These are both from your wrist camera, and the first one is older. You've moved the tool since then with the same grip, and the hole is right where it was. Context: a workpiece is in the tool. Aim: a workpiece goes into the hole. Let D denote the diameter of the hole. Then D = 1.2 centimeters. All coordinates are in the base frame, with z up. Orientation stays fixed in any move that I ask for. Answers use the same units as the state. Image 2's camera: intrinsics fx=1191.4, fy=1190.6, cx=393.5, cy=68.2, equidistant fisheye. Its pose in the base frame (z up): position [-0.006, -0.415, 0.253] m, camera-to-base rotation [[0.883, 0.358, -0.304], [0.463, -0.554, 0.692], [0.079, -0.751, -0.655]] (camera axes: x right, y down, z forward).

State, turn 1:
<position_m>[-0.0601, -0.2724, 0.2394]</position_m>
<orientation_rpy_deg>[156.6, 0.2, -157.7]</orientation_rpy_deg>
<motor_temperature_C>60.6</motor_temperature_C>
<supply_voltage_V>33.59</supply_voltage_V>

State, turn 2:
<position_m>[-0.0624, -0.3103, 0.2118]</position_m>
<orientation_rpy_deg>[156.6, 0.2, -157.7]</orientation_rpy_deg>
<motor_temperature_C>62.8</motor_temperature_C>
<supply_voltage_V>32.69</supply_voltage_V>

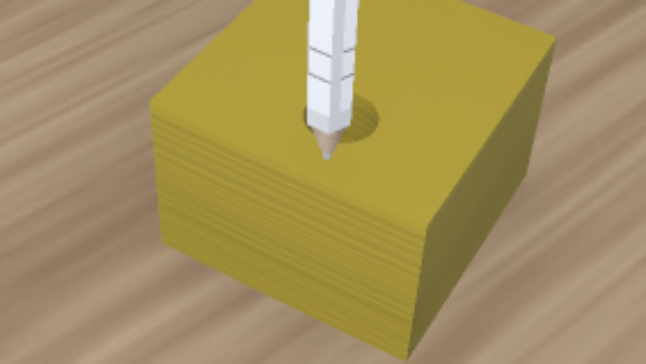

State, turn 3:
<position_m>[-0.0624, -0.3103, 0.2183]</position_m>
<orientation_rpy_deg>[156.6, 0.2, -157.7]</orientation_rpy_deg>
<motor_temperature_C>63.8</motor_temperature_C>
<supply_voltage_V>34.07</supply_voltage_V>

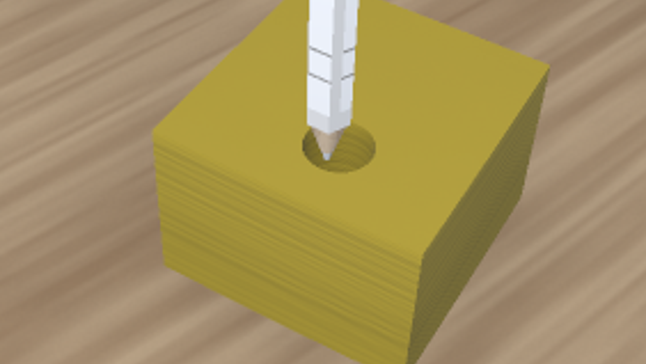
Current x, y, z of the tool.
[-0.0624, -0.3103, 0.2183]

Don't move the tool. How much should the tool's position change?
[0.0000, 0.0000, 0.0000]

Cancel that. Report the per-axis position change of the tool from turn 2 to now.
[0.0000, 0.0000, 0.0065]

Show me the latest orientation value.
[156.6, 0.2, -157.7]
